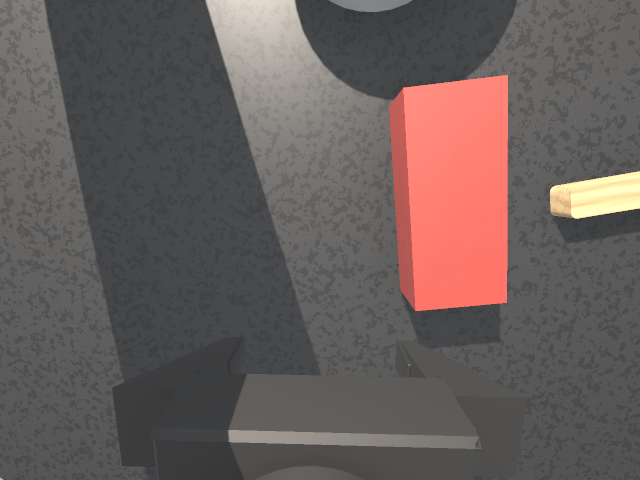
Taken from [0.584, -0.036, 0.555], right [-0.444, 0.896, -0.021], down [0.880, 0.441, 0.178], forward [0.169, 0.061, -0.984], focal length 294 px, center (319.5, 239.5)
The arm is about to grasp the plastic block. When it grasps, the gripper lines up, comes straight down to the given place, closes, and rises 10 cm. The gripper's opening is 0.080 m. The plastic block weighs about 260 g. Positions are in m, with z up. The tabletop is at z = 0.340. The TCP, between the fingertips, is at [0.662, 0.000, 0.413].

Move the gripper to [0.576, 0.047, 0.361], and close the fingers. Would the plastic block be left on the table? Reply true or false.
false

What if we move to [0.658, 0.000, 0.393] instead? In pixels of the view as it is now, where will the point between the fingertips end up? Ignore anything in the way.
[323, 328]

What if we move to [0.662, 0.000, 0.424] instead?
[319, 363]

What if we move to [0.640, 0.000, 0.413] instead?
[339, 316]

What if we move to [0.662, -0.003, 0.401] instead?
[316, 338]
